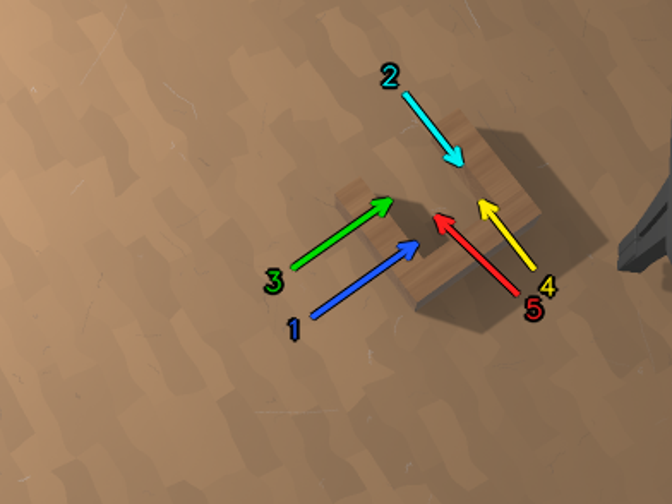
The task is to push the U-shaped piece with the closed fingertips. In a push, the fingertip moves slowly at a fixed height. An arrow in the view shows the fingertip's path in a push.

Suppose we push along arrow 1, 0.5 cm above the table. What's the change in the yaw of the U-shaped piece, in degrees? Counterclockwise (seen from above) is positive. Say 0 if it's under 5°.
0
